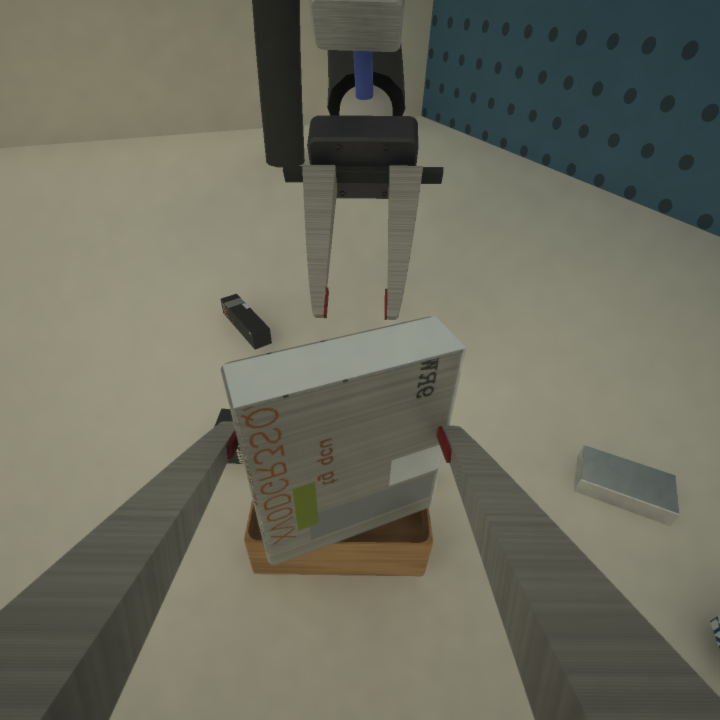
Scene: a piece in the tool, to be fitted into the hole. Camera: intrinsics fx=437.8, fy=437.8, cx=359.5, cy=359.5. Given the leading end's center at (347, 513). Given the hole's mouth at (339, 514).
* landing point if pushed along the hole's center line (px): (347, 517)
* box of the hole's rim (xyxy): [245, 488, 431, 543]
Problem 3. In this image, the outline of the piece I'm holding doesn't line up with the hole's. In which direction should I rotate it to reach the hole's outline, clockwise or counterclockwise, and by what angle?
Clockwise, 22°.
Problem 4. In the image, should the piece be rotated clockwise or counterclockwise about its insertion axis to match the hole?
clockwise
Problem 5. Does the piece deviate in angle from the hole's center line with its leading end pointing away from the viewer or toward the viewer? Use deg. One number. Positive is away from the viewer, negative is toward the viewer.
-1
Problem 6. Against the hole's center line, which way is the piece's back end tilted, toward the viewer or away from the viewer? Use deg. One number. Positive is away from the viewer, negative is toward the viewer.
1
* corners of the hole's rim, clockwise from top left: (256, 488), (424, 491), (431, 543), (245, 540)
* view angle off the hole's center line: 30°
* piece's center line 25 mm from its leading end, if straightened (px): (348, 483)
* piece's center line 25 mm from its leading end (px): (347, 483)
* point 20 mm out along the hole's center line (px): (339, 491)
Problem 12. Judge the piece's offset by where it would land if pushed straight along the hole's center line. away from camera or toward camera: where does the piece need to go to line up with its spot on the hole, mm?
away from camera, 1.4 mm
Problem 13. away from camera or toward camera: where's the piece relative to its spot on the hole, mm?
toward camera, 1.4 mm
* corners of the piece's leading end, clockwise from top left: (258, 521), (411, 469), (433, 506), (269, 567)
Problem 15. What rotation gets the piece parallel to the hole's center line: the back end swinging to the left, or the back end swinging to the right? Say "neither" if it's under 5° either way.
neither
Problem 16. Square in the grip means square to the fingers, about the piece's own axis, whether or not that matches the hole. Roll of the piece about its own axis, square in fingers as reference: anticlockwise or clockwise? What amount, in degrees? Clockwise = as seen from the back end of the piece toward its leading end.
22° anticlockwise
